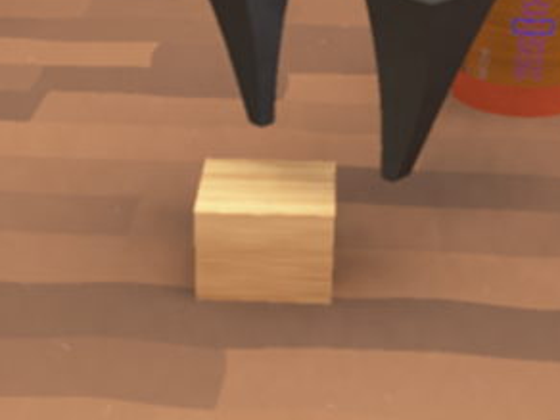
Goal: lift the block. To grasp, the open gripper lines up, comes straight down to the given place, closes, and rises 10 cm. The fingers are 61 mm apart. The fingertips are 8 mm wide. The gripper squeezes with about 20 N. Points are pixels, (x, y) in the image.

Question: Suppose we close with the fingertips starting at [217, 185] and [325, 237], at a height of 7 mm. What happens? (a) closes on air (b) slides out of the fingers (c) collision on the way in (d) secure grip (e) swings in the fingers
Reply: c
